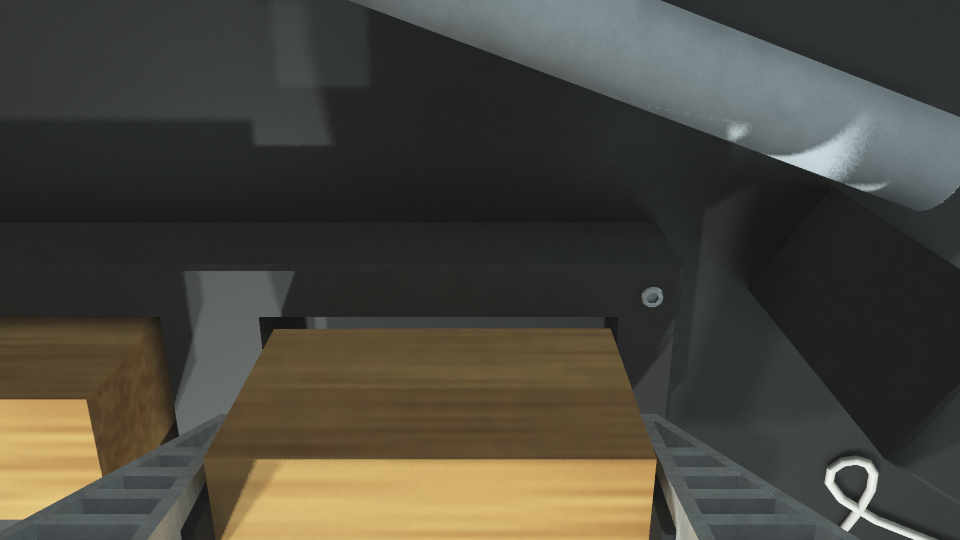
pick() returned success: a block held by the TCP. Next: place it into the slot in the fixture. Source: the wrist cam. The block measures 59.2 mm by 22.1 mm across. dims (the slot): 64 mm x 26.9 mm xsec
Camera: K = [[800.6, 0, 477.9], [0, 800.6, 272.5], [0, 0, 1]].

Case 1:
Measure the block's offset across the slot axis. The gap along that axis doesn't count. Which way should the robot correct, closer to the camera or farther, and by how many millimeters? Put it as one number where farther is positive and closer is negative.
+1.1 mm

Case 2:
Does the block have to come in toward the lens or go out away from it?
out

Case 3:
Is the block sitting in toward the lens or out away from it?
in

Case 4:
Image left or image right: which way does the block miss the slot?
Image right

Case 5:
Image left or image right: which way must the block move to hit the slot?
Image left

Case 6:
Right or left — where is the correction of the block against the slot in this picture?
Left
